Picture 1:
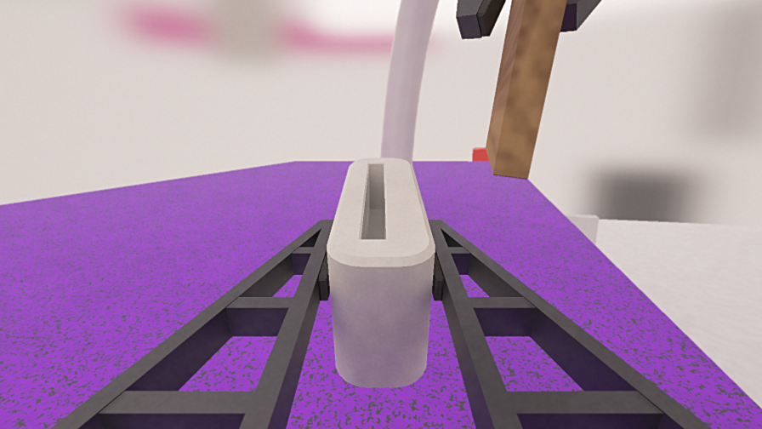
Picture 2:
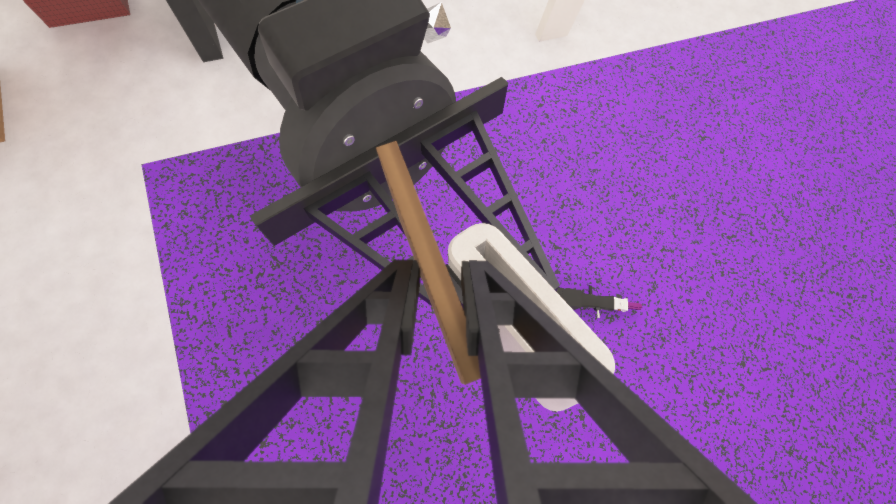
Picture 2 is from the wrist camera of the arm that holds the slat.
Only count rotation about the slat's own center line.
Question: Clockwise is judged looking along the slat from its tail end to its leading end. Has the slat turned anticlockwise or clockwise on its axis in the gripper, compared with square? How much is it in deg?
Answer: Anticlockwise, 21°
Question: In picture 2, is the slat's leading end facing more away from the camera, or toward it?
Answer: Away
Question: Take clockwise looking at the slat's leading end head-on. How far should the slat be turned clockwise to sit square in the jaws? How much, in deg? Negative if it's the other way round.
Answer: -21
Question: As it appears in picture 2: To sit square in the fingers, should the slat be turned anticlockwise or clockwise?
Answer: Clockwise
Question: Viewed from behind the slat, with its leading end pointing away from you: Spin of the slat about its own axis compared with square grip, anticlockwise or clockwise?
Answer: Anticlockwise
